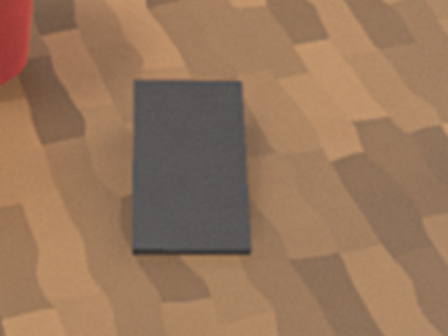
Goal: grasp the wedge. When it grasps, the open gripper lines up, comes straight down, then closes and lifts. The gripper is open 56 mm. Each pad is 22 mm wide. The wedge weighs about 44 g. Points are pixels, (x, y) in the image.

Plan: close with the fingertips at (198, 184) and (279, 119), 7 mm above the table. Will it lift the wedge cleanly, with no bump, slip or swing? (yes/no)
no
